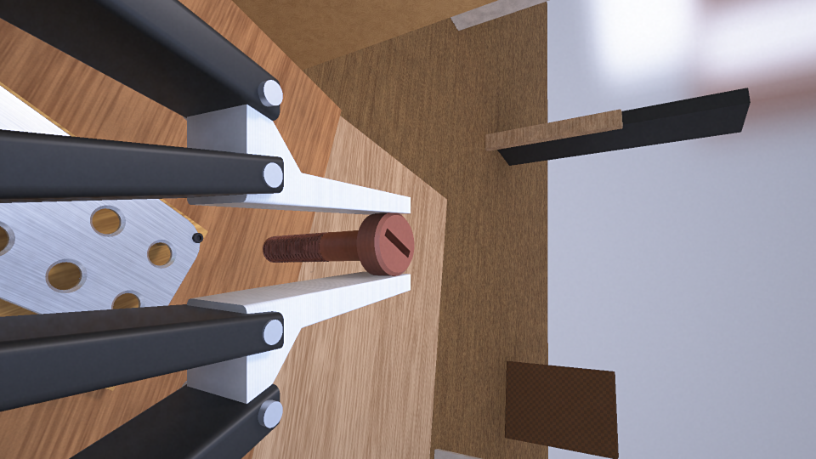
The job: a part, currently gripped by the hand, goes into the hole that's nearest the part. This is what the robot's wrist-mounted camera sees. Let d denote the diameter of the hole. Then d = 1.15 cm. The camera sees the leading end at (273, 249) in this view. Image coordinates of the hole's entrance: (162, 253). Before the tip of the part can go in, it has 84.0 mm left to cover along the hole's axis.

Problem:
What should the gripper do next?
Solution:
Swing the part's tail end 5 degrees farther from the camera, pivoting on its leading end. Shift the part 1.0 mm up in the image and 5.0 mm farther from the camera. Then push it straight in.
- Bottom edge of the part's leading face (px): (273, 262)
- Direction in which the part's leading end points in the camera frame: [-0.81, 0.06, 0.58]
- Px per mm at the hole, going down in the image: 2.0
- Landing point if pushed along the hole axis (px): (151, 256)
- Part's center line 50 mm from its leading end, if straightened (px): (383, 243)
